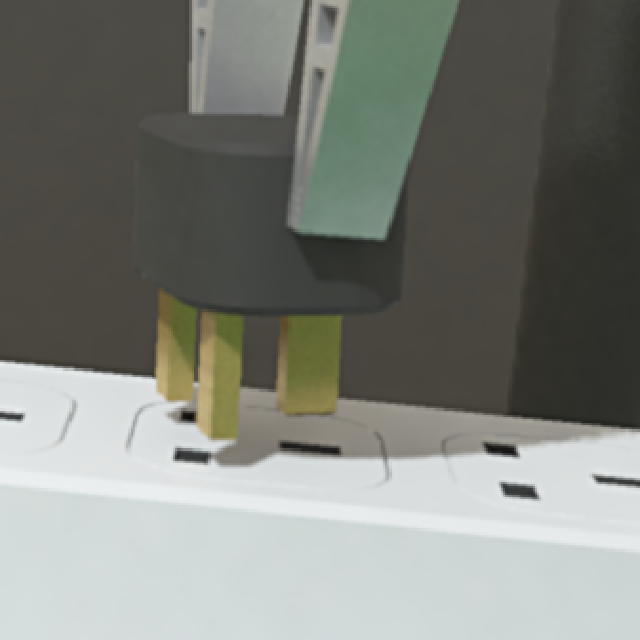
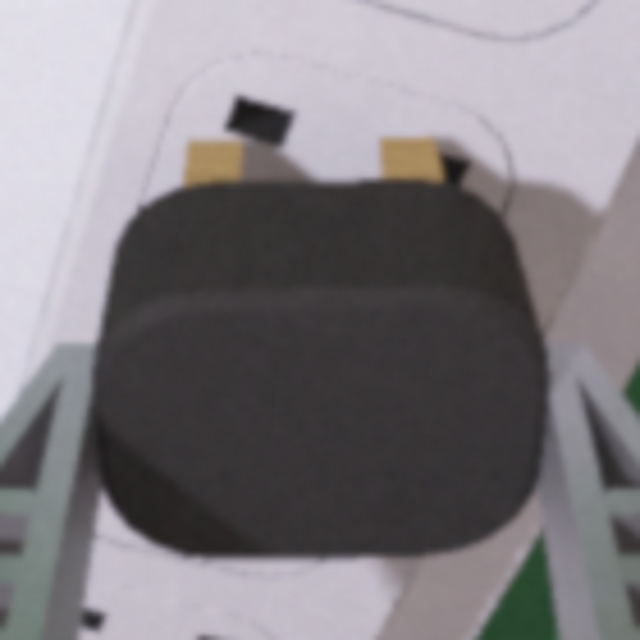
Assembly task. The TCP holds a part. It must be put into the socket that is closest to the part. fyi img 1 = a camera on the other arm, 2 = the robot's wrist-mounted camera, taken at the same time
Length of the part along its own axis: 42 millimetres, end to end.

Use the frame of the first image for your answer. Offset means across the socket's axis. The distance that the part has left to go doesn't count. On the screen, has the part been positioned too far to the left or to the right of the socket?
It has been positioned too far to the left.
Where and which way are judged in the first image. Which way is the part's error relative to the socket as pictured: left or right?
Left
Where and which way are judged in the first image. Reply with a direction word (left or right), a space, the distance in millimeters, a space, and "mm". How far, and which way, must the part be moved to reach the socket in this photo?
right 0.7 mm
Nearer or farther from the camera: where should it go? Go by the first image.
farther
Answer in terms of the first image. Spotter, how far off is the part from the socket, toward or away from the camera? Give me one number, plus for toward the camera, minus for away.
+1.8 mm
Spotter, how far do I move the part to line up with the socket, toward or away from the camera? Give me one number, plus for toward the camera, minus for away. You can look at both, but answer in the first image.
-1.8 mm
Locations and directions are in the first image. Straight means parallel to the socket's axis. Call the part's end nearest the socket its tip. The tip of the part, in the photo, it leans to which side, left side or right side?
right
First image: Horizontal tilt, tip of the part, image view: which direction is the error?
Right
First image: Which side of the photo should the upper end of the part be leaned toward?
The right.
